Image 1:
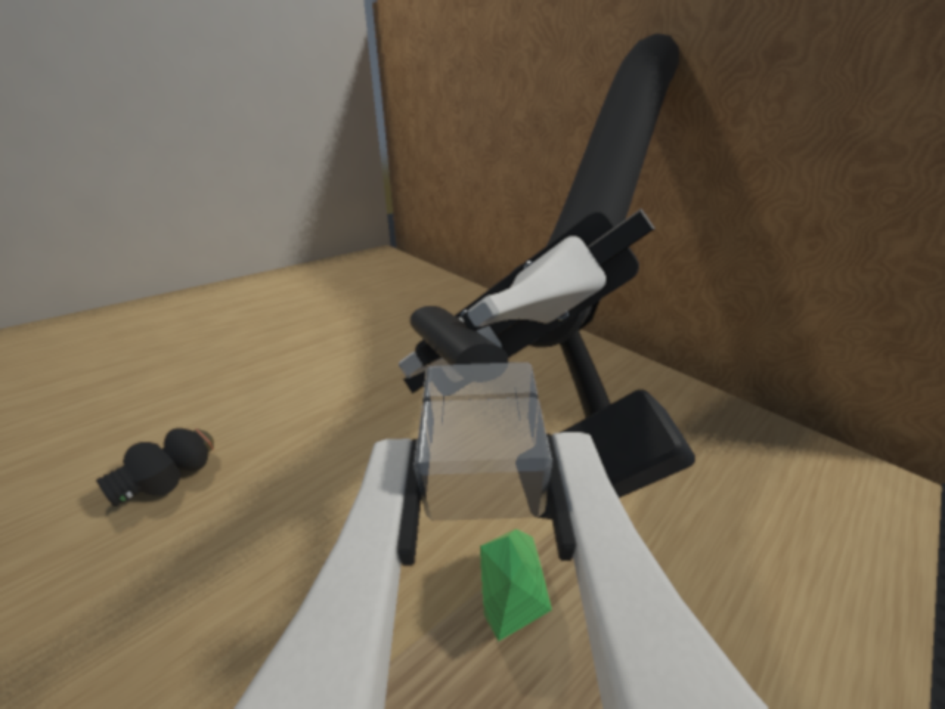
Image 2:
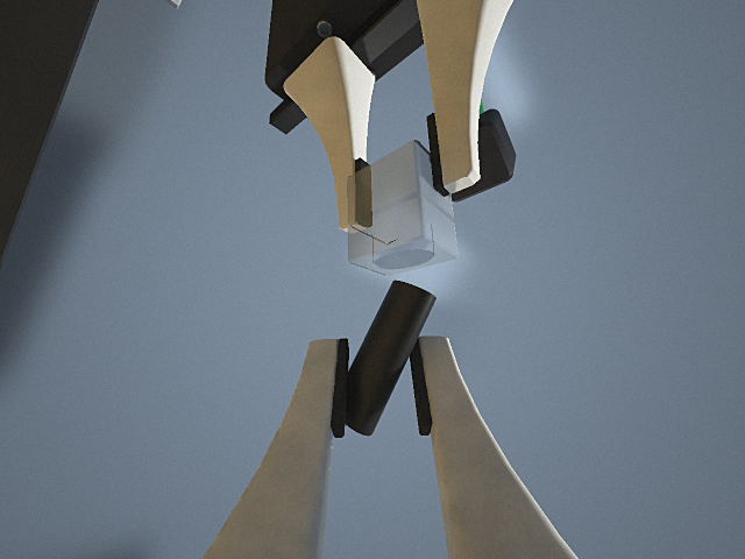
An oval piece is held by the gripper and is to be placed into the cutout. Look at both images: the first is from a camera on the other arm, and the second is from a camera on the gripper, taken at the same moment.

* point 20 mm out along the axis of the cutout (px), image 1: (477, 337)
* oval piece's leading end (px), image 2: (413, 289)

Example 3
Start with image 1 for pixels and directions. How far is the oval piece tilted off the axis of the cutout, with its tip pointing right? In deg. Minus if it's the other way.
+27

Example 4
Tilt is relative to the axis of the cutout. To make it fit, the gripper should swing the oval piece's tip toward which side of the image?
Left

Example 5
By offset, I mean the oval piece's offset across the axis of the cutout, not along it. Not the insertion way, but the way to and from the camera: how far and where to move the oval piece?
2.3 mm farther from the camera

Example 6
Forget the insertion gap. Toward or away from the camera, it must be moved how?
Away from the camera
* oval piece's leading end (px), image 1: (483, 363)
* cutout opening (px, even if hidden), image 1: (479, 392)
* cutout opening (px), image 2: (402, 260)

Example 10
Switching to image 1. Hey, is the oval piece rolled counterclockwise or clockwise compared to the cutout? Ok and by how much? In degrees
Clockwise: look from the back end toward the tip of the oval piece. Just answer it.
22 degrees counterclockwise

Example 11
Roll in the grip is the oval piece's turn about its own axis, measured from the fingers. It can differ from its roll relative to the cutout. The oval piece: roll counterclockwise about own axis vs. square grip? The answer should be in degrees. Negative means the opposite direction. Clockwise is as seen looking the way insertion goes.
-27
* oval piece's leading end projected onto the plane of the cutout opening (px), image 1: (484, 384)

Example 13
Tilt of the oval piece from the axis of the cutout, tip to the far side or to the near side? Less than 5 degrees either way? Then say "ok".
near side

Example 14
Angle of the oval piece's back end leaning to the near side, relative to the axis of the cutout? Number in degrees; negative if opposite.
-12
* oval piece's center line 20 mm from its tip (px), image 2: (374, 370)
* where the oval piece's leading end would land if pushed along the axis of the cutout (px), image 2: (411, 261)
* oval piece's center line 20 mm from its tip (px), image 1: (447, 333)
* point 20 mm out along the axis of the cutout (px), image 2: (407, 348)
